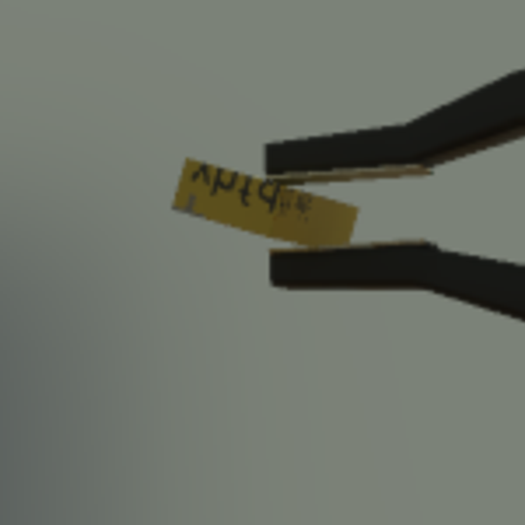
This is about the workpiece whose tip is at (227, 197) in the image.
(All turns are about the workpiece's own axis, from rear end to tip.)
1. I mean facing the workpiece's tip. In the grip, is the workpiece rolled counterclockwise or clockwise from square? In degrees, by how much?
clockwise, 20°
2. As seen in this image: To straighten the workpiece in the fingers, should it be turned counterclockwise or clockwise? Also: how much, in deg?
counterclockwise, 20°
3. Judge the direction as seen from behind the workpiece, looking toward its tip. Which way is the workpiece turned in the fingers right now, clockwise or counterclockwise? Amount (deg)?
counterclockwise, 20°
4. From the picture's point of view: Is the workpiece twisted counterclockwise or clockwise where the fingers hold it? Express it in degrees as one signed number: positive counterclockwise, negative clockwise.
-20
